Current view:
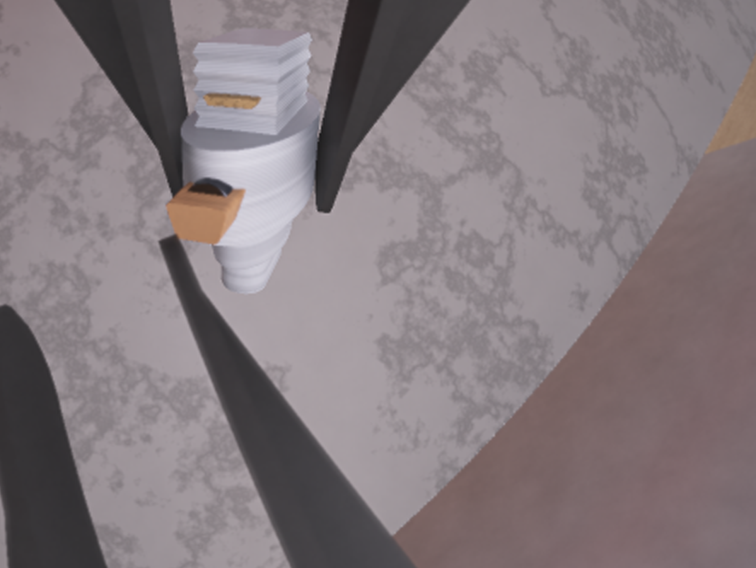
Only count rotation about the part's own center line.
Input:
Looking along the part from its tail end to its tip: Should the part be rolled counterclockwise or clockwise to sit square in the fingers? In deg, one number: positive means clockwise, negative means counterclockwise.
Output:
-16.7
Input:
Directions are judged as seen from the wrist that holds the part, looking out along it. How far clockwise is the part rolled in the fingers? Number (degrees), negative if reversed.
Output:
16.7
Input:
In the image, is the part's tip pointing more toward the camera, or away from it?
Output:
away
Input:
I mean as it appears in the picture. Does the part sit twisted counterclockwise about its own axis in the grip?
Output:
no
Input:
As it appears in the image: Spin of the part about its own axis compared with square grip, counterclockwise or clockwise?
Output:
clockwise
